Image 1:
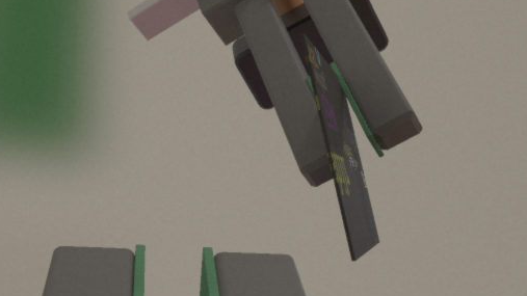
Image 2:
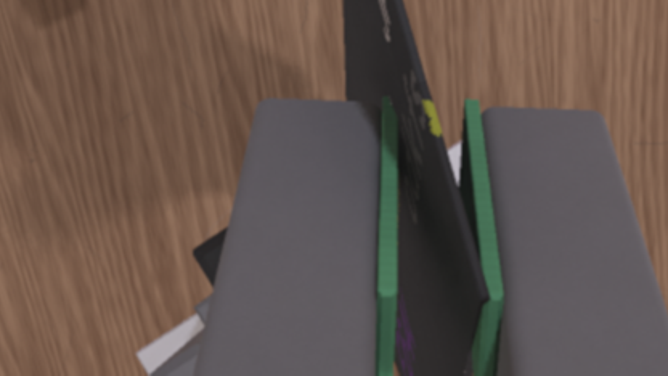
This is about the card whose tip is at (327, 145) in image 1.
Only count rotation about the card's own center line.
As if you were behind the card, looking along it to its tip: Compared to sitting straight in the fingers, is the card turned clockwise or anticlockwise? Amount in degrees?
15° anticlockwise

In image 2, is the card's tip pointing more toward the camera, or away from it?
away

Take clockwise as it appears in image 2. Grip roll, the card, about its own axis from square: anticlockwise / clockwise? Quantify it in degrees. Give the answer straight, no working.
15° anticlockwise

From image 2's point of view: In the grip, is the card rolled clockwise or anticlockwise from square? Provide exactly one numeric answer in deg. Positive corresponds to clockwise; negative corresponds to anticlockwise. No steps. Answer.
-15

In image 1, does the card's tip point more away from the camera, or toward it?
toward
